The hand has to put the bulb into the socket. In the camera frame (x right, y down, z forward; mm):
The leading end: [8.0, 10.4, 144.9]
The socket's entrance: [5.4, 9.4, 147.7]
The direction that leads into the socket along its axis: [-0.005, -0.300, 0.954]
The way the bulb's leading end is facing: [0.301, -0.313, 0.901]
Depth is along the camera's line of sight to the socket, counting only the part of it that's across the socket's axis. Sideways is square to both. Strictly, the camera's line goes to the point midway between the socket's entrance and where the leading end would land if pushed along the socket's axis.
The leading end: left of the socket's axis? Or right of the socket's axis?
Right

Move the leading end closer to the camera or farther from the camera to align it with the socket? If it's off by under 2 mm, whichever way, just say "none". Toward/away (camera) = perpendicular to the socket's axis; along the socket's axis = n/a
none

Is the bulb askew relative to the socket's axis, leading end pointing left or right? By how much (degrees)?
Right, 18 degrees
